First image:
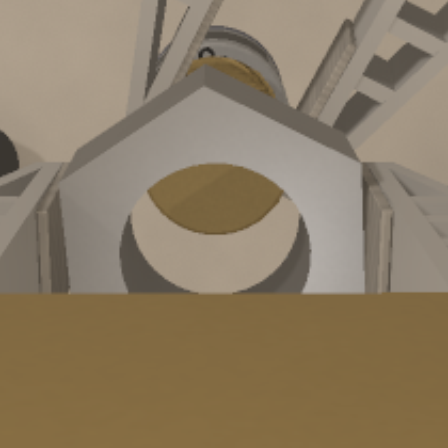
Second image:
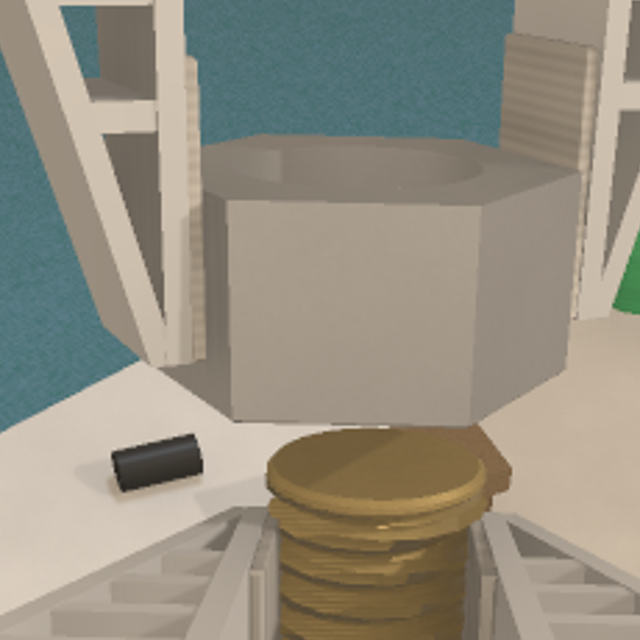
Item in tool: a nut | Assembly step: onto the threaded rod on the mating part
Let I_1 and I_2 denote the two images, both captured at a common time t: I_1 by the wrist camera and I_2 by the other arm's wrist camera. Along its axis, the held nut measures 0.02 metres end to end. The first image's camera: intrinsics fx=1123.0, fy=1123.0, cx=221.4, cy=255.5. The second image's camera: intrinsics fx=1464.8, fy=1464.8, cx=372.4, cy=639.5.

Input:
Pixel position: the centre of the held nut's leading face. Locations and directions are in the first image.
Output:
[215, 215]

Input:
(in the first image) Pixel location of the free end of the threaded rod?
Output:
[215, 164]

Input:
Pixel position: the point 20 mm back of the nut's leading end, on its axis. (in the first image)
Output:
[215, 255]

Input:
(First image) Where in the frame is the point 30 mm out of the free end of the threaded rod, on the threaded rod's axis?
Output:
[215, 216]

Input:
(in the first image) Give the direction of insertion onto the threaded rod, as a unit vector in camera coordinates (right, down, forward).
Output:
[-0.01, -0.30, 0.95]

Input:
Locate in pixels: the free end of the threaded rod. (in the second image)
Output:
[376, 461]

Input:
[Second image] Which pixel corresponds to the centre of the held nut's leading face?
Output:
[354, 366]

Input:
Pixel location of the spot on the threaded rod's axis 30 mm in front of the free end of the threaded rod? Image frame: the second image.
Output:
[383, 165]

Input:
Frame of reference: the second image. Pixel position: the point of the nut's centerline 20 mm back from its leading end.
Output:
[358, 170]

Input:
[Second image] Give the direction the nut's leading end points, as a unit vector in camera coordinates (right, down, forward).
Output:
[-0.02, 0.89, 0.46]

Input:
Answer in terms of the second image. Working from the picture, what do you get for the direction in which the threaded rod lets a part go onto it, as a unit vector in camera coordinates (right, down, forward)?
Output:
[-0.02, 0.89, 0.46]

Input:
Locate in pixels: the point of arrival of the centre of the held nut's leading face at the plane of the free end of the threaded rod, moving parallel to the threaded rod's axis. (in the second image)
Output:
[353, 444]

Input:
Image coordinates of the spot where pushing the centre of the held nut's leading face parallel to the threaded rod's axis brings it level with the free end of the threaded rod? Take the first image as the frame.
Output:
[215, 200]

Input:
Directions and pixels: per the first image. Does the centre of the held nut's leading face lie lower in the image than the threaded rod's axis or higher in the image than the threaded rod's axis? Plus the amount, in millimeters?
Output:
Lower, 6 mm

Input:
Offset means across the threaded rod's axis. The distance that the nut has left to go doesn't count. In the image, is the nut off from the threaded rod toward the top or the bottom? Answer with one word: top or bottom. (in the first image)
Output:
bottom
